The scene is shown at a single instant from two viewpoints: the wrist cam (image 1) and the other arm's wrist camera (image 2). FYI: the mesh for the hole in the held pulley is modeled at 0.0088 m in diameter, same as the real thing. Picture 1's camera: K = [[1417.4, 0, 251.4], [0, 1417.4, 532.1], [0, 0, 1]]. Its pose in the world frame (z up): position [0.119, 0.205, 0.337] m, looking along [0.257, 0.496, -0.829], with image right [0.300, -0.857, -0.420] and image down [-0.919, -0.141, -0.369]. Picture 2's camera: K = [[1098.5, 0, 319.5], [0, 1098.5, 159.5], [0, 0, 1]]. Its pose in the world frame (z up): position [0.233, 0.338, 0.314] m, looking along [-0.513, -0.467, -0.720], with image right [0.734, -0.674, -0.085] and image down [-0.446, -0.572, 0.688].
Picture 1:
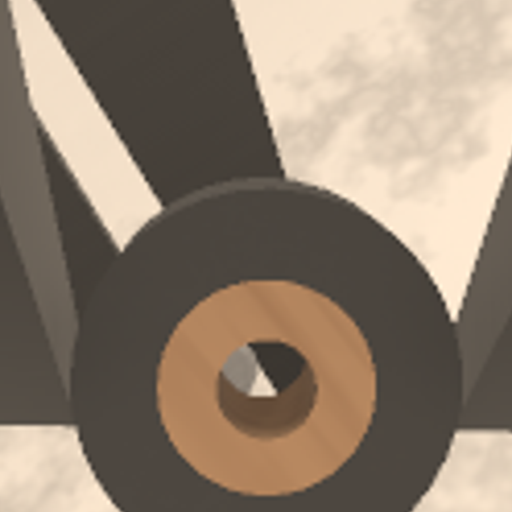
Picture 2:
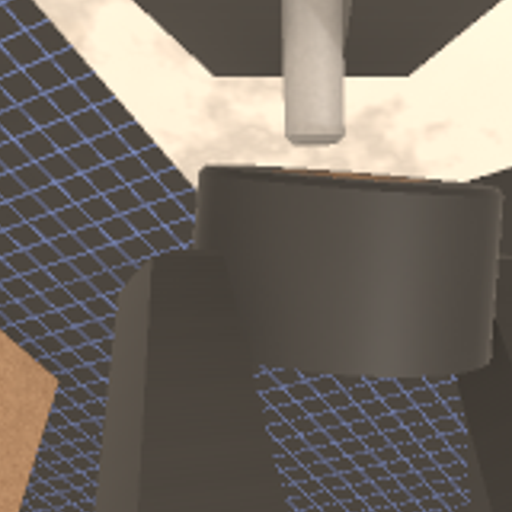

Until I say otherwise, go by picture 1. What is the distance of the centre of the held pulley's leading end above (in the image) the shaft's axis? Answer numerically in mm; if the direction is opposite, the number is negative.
2

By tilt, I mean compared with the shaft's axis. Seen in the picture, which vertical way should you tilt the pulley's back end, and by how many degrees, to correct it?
Up, 6°

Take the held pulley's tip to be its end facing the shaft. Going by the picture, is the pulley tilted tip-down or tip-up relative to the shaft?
tip-up

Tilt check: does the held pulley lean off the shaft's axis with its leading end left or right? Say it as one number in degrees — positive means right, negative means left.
2

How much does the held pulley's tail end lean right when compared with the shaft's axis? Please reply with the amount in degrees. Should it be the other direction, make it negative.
-2

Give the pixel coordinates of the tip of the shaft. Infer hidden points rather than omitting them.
(225, 369)

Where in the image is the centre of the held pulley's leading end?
(262, 353)

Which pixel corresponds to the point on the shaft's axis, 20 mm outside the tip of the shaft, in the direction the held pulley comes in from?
(233, 386)

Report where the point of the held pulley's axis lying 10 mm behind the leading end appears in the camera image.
(264, 371)

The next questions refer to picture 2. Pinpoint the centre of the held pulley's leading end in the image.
(351, 175)

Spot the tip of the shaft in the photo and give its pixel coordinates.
(314, 144)

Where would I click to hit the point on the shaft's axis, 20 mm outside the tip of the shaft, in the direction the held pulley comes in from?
(317, 323)

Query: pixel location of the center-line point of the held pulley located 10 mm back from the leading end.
(344, 264)

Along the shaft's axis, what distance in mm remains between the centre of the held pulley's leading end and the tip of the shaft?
4 mm

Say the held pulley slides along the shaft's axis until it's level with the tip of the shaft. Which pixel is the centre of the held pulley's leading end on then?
(350, 143)

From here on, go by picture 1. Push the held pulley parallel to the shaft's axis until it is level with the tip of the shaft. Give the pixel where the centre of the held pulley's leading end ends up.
(260, 350)
